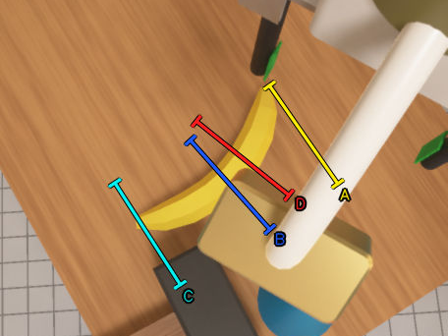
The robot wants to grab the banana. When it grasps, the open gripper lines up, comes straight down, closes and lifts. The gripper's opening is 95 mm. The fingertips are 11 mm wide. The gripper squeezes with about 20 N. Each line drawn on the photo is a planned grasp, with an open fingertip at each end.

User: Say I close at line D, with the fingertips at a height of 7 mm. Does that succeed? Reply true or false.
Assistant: true
